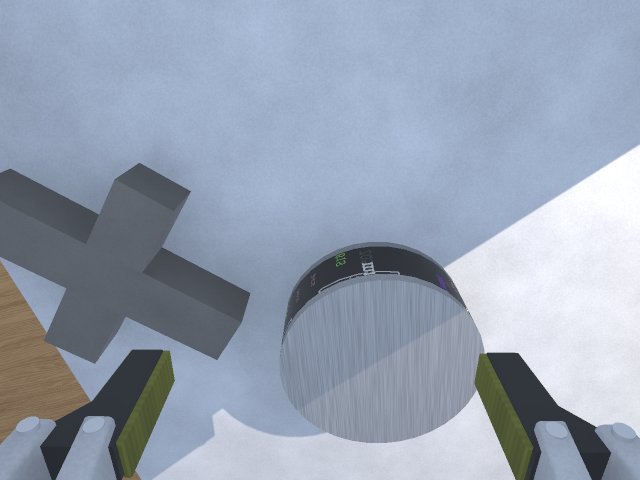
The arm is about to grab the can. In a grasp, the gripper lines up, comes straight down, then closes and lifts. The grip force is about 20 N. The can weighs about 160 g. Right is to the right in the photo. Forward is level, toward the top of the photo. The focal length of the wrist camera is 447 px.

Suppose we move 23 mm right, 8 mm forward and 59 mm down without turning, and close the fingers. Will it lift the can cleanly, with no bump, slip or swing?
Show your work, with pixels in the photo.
Open fingertips: (270, 252) and (490, 254)
Their height above the table: 18 mm
Way in: clear.
The fingers overlap it by 17 mm from their tips.
They meet a corner or a slope.
That's too steep for friction to hold.
Answer: No.
